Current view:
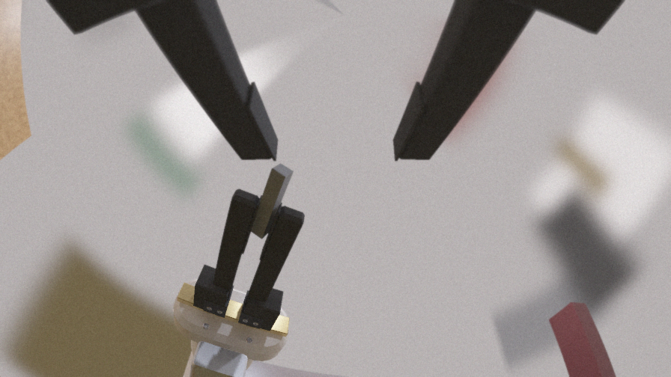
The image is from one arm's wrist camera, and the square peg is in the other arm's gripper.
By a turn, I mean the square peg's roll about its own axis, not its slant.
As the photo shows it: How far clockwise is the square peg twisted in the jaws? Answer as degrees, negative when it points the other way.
21.5
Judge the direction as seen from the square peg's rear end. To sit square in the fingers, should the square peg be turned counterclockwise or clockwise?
clockwise
